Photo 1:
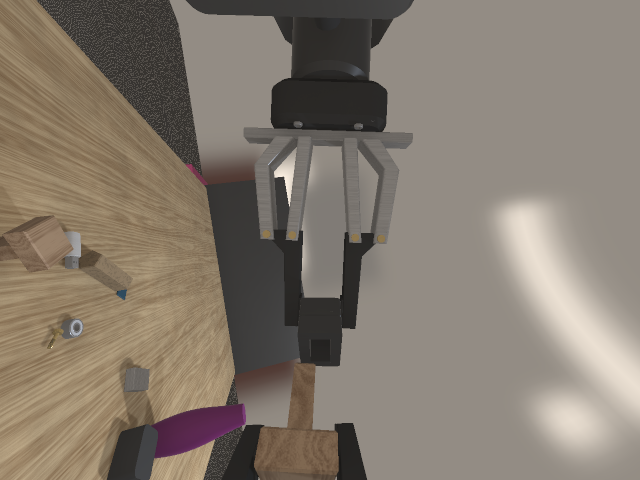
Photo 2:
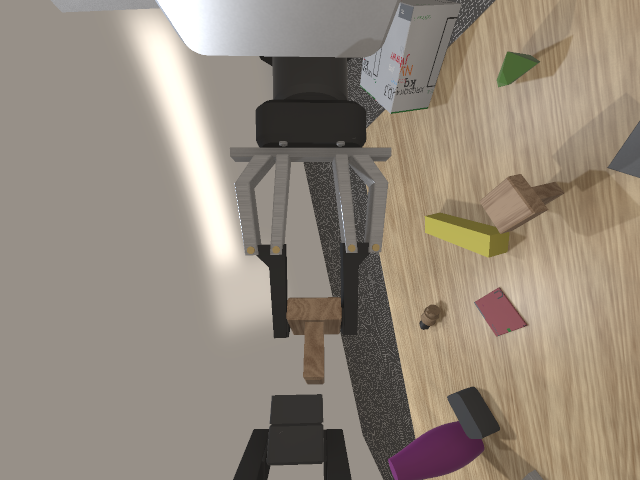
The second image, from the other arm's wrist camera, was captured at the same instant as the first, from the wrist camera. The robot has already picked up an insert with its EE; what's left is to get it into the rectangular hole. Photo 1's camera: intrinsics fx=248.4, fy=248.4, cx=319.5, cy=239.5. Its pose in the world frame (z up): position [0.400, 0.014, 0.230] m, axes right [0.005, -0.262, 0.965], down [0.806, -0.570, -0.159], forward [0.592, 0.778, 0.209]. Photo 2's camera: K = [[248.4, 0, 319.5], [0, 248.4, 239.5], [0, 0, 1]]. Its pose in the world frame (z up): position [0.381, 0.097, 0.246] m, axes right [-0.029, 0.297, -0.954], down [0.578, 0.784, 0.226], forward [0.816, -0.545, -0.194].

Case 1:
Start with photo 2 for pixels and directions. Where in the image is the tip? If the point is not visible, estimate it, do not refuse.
(314, 382)

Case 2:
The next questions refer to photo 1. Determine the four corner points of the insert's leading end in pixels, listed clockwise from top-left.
(297, 362), (313, 363), (312, 380), (297, 380)

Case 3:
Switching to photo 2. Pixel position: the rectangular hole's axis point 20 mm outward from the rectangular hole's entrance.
(299, 356)

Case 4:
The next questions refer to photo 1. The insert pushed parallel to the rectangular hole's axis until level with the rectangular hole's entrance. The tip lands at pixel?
(305, 358)

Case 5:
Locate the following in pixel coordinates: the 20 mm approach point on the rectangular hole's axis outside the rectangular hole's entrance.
(319, 389)

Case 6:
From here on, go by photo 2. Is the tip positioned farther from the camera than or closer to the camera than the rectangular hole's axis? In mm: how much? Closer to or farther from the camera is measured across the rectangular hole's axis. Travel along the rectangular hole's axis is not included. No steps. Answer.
farther, 8.3 mm

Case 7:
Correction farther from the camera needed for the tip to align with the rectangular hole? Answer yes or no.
no

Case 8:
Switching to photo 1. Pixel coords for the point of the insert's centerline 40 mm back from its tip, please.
(297, 467)

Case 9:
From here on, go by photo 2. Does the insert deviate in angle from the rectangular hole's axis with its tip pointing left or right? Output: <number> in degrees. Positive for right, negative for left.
-1

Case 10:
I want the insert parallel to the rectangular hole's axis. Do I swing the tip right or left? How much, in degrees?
right, 1°

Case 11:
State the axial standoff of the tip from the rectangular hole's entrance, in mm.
7.9 mm

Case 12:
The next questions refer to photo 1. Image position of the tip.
(305, 372)

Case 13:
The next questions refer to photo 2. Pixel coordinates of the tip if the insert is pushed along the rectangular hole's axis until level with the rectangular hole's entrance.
(314, 398)

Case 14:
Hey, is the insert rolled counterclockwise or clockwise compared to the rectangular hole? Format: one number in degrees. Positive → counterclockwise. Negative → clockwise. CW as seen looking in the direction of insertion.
-3

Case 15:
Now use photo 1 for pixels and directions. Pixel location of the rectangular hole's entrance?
(320, 350)

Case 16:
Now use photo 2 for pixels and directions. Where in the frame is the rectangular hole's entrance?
(298, 398)

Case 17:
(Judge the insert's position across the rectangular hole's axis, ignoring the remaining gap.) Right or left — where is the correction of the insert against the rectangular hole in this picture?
Left
